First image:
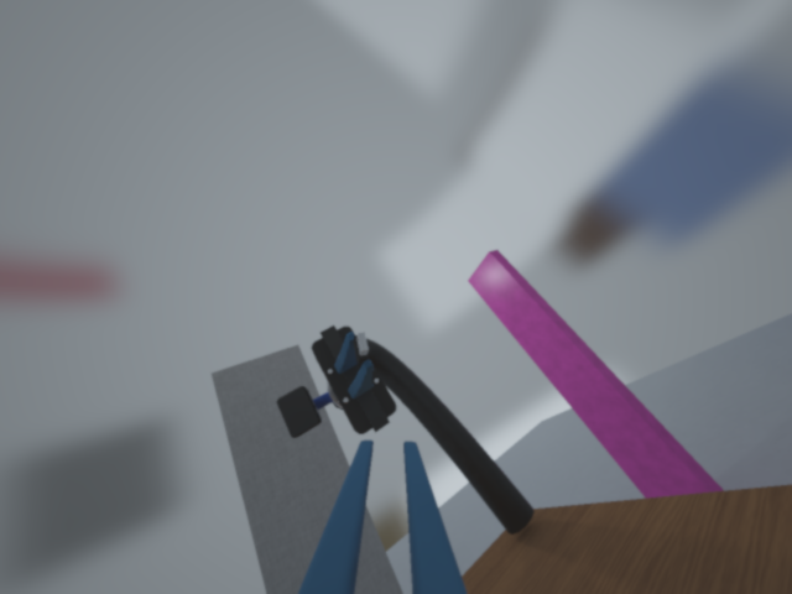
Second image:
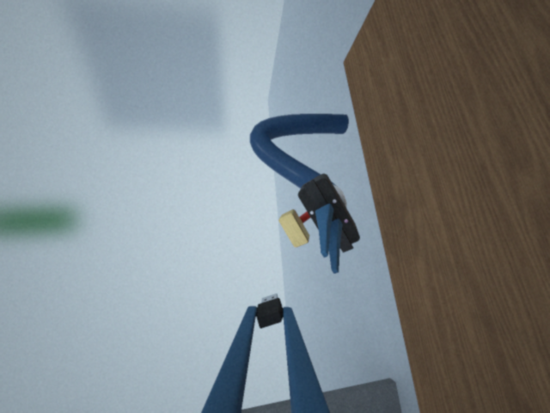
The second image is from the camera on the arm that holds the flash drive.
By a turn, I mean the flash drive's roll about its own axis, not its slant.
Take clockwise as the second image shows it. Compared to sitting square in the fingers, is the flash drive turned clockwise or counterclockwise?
Counterclockwise

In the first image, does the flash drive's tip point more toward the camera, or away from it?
Toward

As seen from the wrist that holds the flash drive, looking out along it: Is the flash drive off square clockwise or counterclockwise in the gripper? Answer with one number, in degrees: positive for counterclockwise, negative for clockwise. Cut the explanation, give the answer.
+19

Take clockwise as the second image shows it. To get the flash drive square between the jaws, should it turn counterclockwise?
No
